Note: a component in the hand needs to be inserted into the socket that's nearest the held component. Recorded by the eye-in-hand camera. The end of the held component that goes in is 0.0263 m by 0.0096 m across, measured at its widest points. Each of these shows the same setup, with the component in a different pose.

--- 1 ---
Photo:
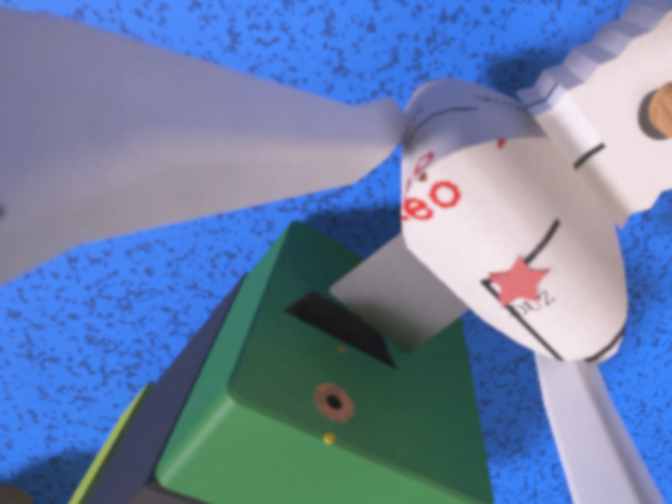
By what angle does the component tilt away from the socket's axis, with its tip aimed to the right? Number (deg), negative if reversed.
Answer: -11

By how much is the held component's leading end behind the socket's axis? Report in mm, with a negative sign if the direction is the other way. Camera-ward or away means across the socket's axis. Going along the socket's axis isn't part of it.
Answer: -6.2

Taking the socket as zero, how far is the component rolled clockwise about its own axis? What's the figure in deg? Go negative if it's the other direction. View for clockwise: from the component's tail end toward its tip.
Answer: -1

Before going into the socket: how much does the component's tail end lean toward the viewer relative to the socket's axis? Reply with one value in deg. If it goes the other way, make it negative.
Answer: -3

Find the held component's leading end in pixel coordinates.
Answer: (369, 312)

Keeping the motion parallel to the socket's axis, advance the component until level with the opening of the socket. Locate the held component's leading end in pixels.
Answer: (343, 342)

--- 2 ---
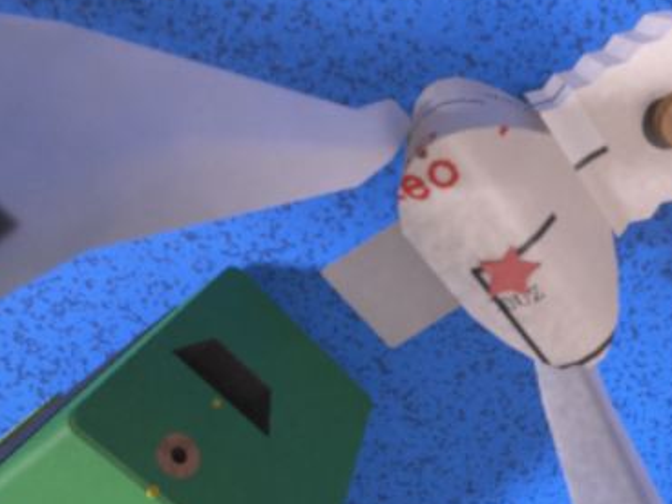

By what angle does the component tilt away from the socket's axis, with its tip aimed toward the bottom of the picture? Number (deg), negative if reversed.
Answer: -5

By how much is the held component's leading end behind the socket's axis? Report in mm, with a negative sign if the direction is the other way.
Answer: -6.6

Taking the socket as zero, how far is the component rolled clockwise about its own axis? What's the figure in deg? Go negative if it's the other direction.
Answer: -7

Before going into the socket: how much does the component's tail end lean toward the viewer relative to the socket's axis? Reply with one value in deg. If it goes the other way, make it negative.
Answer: -1

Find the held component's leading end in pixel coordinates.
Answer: (358, 300)

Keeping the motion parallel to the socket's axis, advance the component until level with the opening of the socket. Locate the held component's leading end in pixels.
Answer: (226, 402)

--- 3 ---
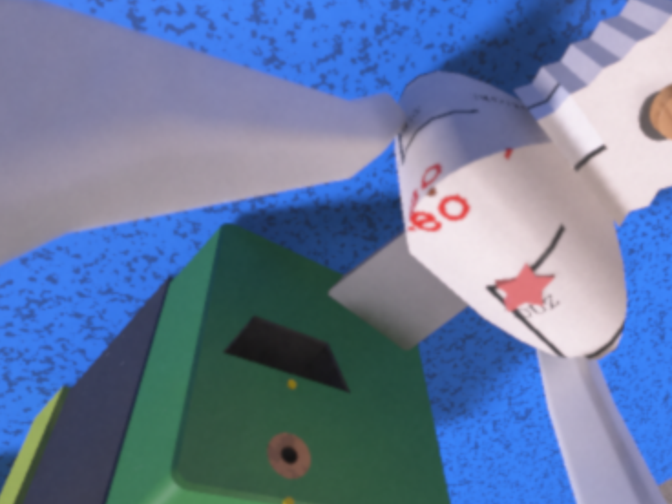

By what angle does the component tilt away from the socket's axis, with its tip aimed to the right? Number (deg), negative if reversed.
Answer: -8

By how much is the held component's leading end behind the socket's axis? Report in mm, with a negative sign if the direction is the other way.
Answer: 4.4

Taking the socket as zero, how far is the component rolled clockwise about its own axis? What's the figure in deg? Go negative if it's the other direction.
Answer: 6

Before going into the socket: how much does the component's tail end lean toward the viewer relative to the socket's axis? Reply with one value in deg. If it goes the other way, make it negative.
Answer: -5

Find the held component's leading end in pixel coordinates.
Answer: (368, 310)

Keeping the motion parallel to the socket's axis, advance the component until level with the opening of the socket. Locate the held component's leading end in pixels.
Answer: (319, 359)

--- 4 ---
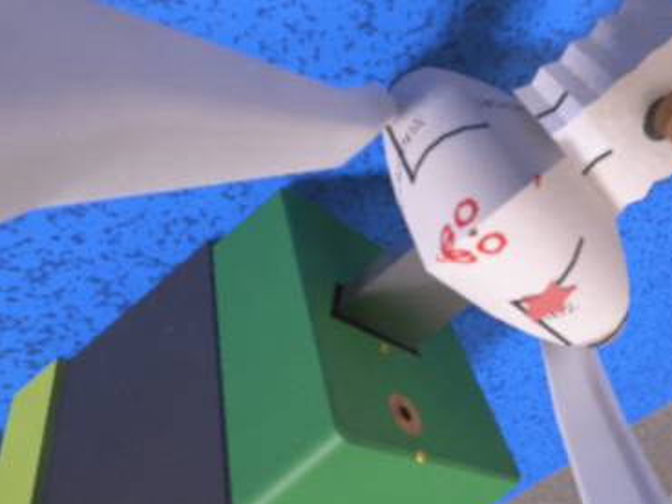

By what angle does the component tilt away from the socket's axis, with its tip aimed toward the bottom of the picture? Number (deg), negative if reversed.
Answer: -1

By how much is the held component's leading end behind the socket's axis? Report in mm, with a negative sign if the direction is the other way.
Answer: -0.8

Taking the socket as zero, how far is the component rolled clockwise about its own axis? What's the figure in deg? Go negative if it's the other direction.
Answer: 2

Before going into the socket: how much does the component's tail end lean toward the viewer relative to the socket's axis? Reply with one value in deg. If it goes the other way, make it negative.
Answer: 1

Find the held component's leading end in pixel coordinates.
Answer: (372, 317)

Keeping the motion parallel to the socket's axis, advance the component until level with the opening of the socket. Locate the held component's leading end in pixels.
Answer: (371, 317)

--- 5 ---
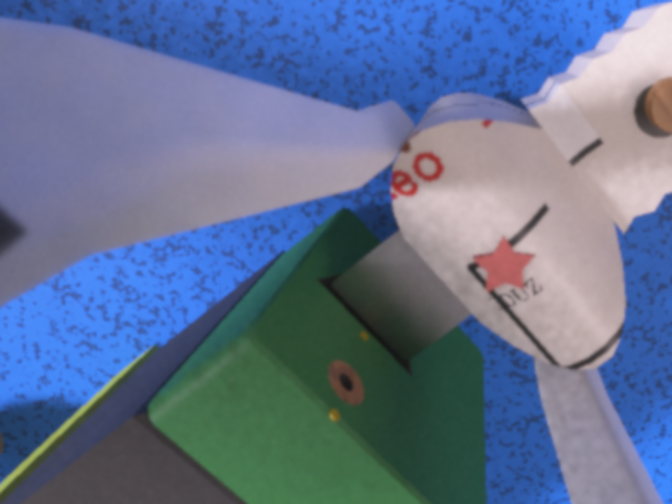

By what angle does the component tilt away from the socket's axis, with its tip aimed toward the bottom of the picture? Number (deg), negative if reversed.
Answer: 0

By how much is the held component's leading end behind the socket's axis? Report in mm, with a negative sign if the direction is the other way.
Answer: 0.0

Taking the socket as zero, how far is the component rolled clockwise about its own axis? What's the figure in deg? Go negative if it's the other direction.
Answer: 0

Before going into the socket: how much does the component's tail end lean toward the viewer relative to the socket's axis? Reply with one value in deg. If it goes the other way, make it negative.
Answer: 0

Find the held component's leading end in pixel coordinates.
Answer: (372, 314)

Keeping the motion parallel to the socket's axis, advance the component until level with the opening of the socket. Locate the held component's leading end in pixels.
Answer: (371, 315)

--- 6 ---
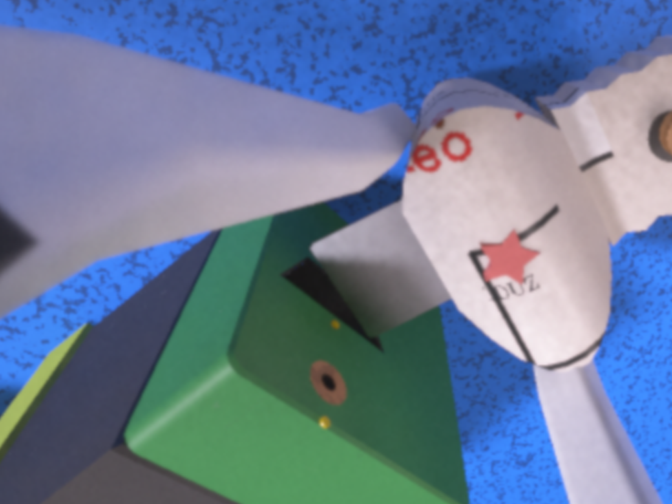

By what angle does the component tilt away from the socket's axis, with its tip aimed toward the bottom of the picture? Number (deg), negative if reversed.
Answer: -11

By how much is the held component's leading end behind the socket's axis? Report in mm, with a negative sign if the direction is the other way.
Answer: -2.8

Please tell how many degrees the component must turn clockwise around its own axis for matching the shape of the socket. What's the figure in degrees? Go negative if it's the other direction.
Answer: -11

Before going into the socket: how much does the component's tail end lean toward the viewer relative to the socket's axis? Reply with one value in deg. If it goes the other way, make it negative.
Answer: -6

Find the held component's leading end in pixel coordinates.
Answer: (343, 284)

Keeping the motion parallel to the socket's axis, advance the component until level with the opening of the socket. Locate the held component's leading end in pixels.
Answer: (328, 296)

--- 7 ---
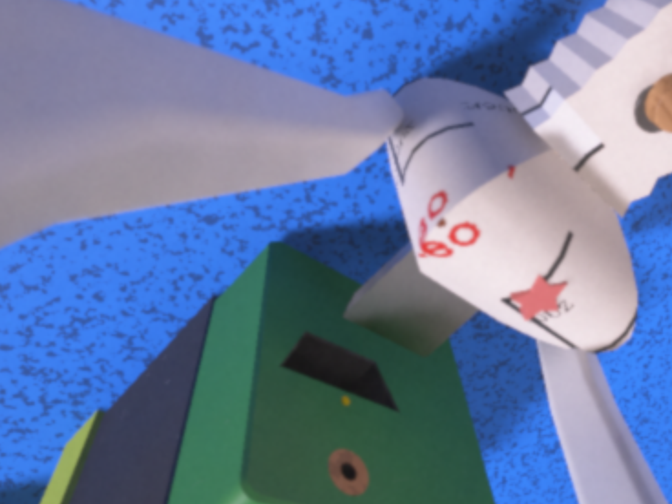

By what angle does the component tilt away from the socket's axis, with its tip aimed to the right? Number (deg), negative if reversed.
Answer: -2

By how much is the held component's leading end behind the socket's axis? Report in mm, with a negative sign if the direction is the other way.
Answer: 5.8

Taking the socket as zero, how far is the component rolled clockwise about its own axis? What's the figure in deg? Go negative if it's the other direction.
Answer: -2

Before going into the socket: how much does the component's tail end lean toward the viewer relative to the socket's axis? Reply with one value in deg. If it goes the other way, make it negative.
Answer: -1

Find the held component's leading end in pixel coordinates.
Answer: (382, 324)

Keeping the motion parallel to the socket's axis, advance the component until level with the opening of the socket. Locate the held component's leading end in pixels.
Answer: (351, 356)

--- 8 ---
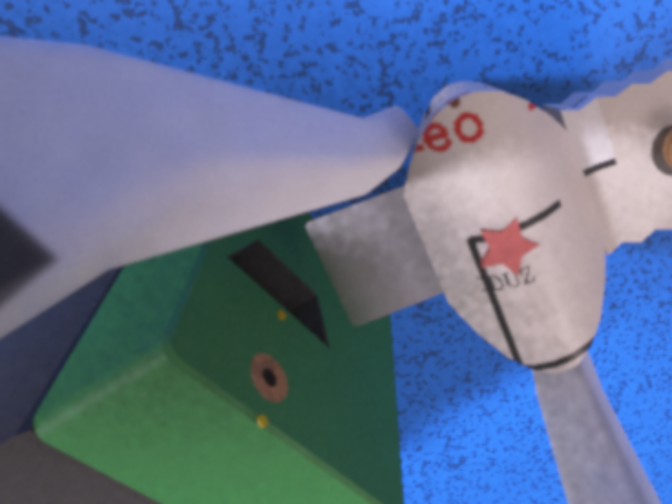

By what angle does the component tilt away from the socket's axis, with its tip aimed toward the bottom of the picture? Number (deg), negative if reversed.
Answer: -10

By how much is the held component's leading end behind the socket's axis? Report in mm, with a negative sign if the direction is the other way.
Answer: 2.1

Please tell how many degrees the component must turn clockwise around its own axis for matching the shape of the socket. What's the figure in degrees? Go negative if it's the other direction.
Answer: -17

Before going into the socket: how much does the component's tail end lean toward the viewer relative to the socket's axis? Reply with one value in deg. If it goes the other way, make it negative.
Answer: -6

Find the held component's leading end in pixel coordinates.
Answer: (332, 269)

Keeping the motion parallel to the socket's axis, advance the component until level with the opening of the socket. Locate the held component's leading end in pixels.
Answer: (294, 292)
